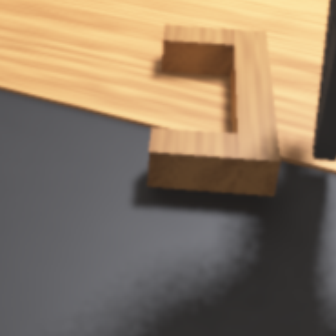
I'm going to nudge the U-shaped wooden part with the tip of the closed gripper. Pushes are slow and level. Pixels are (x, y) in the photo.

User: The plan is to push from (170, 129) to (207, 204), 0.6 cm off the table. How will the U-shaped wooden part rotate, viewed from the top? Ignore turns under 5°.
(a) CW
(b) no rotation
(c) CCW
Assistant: c
